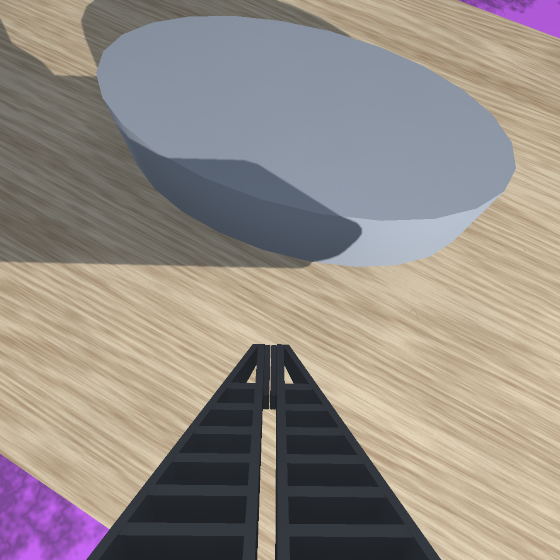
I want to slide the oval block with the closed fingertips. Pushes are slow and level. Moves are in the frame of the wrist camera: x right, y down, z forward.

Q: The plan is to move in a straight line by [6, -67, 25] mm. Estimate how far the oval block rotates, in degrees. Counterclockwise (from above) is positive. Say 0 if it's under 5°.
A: 0
